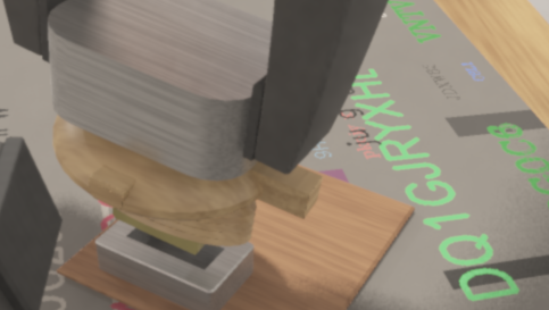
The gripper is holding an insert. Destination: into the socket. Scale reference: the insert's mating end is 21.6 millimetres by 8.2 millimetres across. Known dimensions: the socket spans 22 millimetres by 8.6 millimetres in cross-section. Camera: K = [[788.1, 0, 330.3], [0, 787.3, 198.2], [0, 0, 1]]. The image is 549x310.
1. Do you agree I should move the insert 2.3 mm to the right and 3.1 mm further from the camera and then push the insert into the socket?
No. Swing the insert's rear end 5° to the left and 4° further from the camera, pivoting on its lower end. Turn it 4° clockwise, as seen from its rear end. Then make that move, and push it straight in.

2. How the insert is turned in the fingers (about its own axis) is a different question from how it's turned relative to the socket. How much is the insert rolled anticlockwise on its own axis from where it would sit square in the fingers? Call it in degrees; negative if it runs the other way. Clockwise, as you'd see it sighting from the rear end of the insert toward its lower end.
4

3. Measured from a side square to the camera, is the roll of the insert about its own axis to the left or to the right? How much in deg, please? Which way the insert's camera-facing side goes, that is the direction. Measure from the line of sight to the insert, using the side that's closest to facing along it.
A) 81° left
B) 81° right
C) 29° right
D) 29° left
D
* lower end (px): (164, 226)
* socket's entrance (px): (175, 242)
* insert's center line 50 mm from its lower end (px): (177, 33)
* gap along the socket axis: 7.8 mm
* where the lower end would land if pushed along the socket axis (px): (165, 251)
